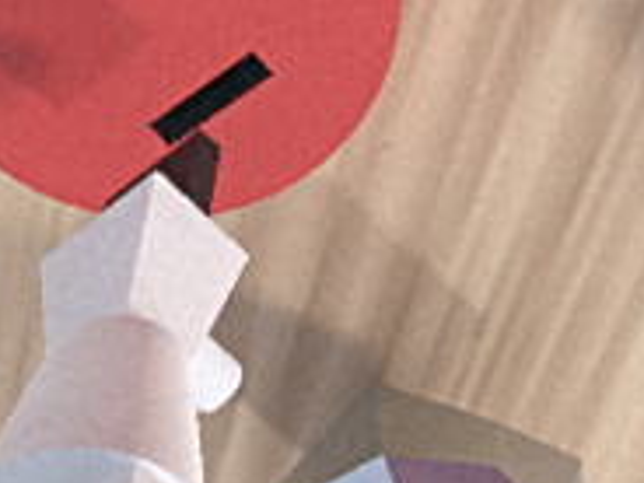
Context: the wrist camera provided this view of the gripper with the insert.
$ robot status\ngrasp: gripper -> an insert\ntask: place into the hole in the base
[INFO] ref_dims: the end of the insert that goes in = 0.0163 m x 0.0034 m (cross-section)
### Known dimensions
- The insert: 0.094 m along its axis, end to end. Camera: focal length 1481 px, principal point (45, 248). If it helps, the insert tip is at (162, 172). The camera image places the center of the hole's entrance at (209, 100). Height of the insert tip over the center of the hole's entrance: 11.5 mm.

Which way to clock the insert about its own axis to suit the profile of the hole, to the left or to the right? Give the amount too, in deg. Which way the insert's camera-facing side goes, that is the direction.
3 deg right
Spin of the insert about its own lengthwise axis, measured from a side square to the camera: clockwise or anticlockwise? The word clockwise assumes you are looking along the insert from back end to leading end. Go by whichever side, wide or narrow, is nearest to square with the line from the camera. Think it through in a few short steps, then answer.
Across its leading end, its midline runs from (153, 164) to (172, 181)
Square to the camera, that would run from (149, 169) to (175, 176)
So it's rolled about 34° clockwise
So: clockwise
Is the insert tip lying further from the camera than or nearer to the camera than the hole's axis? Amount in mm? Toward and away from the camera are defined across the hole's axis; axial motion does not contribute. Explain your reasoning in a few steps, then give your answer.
Leading end at (162, 172), hole at (209, 100)
Gap along the axis ≈ 11.5 mm
Pushed straight in, it lands at (174, 124)
Its miss has a component of 31.9 px further from the camera
Scale that way ≈ 7.01 px/mm
Offset = 31.9 / 7.01 = 4.6 mm
So: 4.6 mm further
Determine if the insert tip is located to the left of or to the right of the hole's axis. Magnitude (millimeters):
3.5 mm left
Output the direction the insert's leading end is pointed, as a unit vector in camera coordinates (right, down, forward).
[0.19, -0.58, 0.80]
